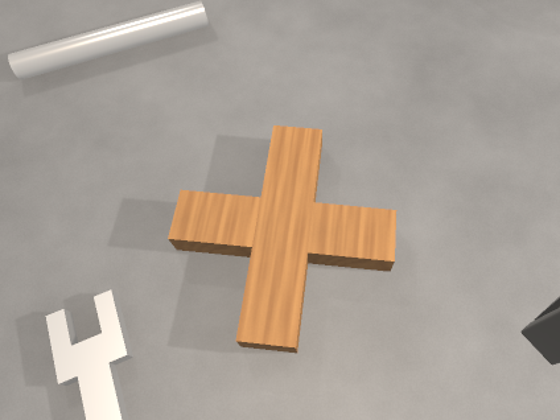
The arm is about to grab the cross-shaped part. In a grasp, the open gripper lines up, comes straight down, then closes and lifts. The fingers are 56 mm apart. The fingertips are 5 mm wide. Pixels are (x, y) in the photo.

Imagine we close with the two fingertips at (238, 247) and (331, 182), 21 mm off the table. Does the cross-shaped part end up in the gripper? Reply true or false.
false
